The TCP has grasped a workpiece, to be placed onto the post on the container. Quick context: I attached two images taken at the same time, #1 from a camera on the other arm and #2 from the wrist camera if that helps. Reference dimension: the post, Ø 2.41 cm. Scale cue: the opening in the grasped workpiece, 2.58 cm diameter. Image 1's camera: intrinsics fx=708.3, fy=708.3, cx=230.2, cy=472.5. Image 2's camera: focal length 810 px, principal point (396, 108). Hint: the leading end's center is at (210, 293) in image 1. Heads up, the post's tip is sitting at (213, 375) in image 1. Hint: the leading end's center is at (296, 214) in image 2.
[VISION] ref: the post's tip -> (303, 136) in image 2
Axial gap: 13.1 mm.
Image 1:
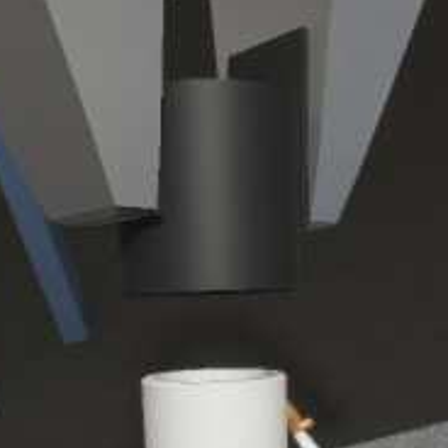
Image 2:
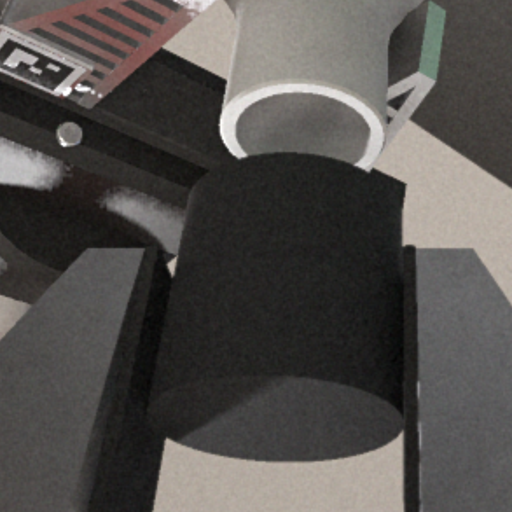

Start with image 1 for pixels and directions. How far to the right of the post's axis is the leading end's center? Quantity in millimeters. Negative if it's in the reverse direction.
0
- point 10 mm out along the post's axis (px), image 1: (211, 313)
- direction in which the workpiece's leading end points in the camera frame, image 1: [0.03, 0.97, 0.23]
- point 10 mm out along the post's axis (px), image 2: (298, 194)
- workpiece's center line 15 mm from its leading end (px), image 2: (286, 318)
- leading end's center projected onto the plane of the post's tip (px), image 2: (303, 136)
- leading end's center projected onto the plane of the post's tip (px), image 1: (213, 375)
